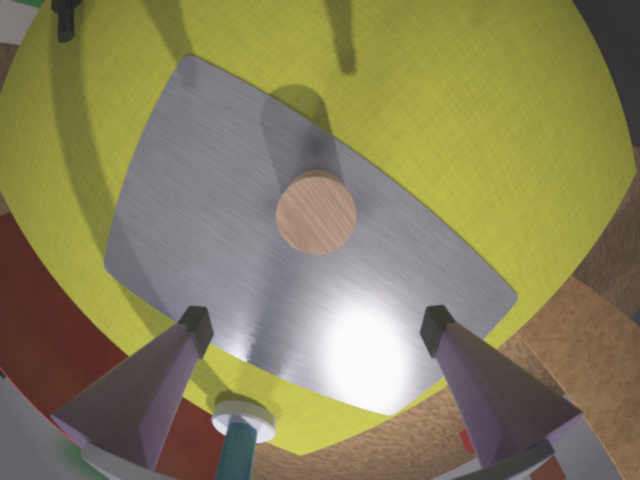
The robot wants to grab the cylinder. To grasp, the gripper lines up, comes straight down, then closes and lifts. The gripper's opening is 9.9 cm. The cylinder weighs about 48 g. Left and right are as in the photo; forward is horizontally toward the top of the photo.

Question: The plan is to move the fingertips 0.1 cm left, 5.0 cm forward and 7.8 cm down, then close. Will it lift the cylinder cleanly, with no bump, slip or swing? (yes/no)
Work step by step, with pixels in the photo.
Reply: Open fingertips: [240, 187] and [388, 186]
Their height above the table: 2.3 cm
Way in: clear.
The fingers overlap it by 2.4 cm from their tips.
Width at the pads: 4.3 cm
Once gripped, the pads press on it about 20° from head-on.
Weight: about 48 g
Center of mass: [316, 208], 1.6 cm horizontally from the middle of where it's gripped
The pads can hold that.
Answer: yes

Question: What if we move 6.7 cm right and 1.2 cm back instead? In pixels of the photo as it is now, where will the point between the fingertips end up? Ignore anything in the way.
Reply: [447, 335]

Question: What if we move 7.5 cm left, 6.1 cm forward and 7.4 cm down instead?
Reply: [205, 173]

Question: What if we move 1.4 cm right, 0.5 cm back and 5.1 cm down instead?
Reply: [339, 280]

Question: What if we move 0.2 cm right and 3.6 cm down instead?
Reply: [320, 285]

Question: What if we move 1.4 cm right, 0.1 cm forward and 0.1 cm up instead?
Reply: [348, 324]

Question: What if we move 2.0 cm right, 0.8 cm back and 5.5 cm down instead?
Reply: [347, 281]

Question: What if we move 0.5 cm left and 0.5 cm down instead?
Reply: [305, 319]
